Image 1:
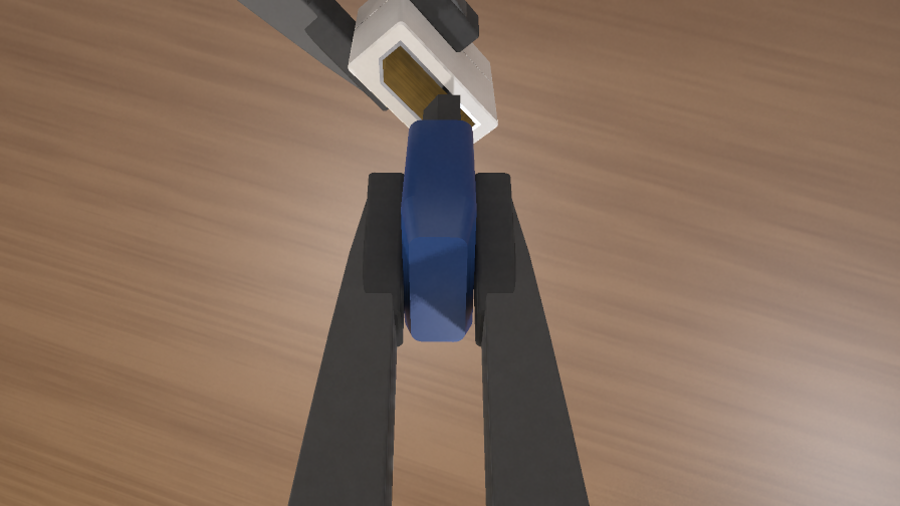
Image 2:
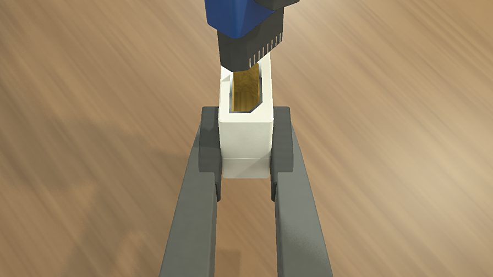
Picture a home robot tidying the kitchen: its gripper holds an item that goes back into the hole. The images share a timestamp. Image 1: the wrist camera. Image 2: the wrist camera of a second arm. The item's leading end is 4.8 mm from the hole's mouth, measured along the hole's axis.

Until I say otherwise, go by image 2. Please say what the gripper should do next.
Tilt the item's rear end 4° farther from the camera, pivoting on its tip. Roll it 41° counterclockwise, as seen from its rear end. Move the item 2.8 mm left and 8.4 mm closer to the camera. Then push it straight in.
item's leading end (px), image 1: [441, 145]
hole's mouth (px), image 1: [425, 97]
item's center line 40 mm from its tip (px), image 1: [438, 265]
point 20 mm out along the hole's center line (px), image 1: [424, 151]
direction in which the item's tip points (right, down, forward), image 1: [0.00, -0.59, 0.81]
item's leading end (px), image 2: [255, 50]
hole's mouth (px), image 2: [245, 82]
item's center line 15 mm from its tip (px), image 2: [255, 7]
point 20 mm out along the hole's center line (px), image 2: [245, 23]
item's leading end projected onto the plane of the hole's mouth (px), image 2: [255, 63]
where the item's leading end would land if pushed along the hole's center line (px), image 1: [441, 132]
